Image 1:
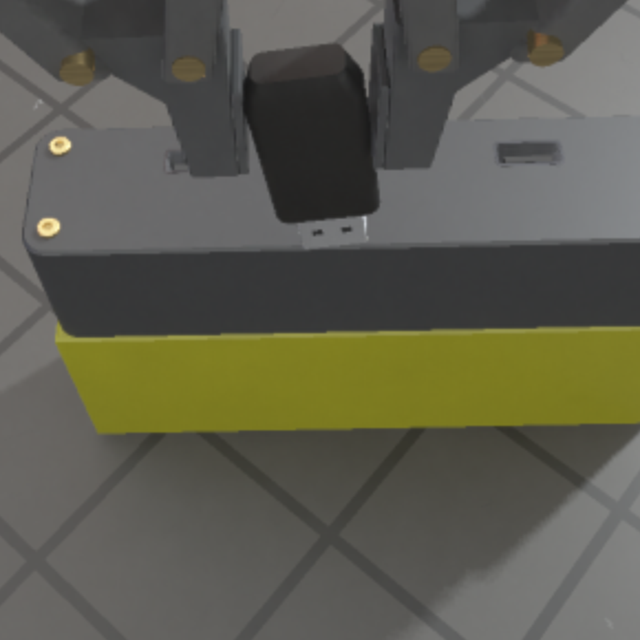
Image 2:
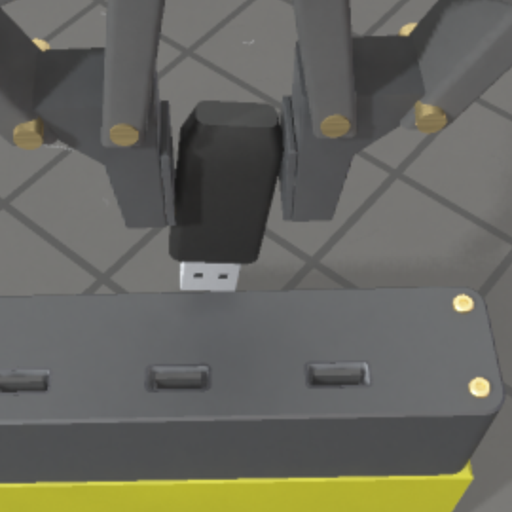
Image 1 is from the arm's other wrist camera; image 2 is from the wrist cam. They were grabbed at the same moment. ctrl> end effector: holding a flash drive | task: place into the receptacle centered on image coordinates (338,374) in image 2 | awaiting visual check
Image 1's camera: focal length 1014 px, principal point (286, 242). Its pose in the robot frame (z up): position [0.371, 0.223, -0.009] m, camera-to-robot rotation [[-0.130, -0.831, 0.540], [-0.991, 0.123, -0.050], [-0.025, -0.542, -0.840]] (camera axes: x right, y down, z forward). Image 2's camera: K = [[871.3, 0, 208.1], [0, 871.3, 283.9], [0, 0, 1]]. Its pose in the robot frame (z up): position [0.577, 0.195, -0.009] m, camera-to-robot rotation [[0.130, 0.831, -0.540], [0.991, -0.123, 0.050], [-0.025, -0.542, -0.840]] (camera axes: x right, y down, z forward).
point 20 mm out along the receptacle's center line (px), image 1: (187, 95)
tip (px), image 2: (207, 282)
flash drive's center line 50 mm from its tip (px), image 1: (297, 63)
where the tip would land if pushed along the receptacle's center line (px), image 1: (334, 246)
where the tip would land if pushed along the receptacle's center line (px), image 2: (208, 291)
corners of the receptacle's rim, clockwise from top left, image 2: (307, 364), (367, 362), (370, 384), (308, 386)
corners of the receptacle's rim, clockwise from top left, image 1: (167, 151), (229, 149), (228, 170), (166, 171)

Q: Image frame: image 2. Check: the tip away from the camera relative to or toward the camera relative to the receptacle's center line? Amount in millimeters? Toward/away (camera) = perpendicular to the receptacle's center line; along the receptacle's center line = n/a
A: away, 18 mm
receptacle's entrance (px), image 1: (198, 160)
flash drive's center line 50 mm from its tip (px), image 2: (236, 114)

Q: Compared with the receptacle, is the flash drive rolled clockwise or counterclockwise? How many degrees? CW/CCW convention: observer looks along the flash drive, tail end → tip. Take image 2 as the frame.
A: counterclockwise, 1°

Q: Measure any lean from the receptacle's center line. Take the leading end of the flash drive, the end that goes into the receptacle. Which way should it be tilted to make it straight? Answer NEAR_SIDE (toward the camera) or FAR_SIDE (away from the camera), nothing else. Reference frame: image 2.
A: FAR_SIDE

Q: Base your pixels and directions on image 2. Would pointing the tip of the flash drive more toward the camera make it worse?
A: Yes
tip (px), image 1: (334, 236)
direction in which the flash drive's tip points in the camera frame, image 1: [0.15, 0.50, 0.85]

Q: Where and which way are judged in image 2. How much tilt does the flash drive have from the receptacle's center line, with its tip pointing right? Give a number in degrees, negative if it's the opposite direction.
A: -7
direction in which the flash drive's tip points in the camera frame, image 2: [-0.10, 0.58, 0.81]
